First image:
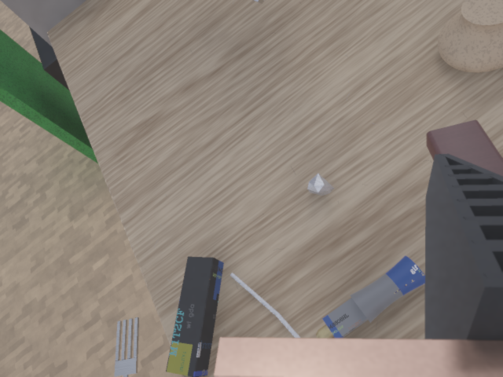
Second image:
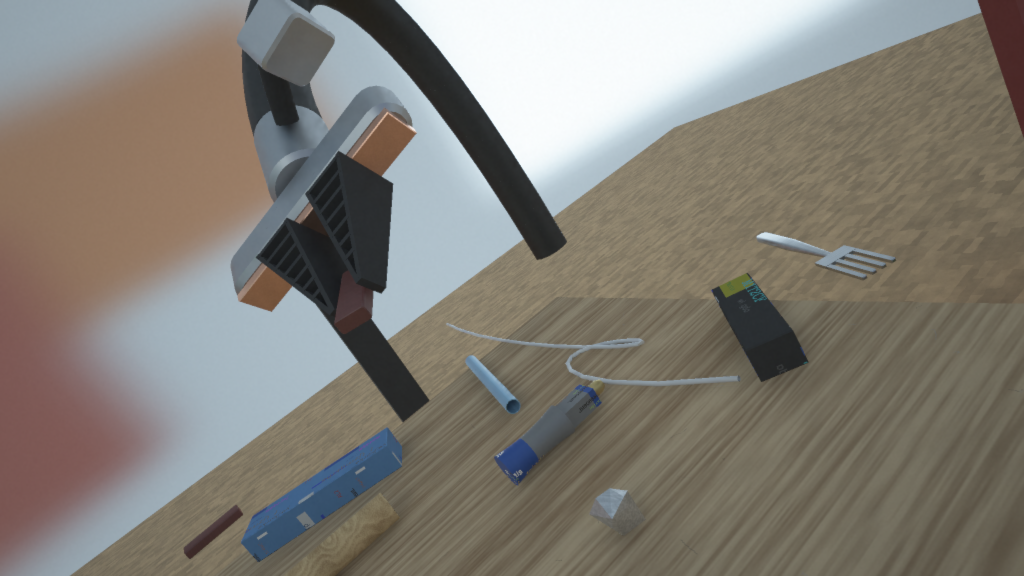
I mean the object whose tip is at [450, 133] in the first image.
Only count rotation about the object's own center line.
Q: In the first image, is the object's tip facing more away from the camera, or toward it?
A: away

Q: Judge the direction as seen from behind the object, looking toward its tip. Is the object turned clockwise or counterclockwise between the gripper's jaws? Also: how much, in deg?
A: counterclockwise, 18°
